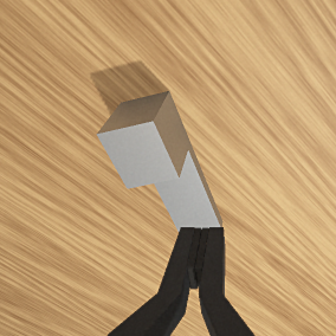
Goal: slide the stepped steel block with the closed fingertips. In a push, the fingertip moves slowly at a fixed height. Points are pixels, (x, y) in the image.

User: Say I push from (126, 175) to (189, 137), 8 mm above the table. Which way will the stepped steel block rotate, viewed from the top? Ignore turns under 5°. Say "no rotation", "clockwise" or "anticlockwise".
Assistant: anticlockwise
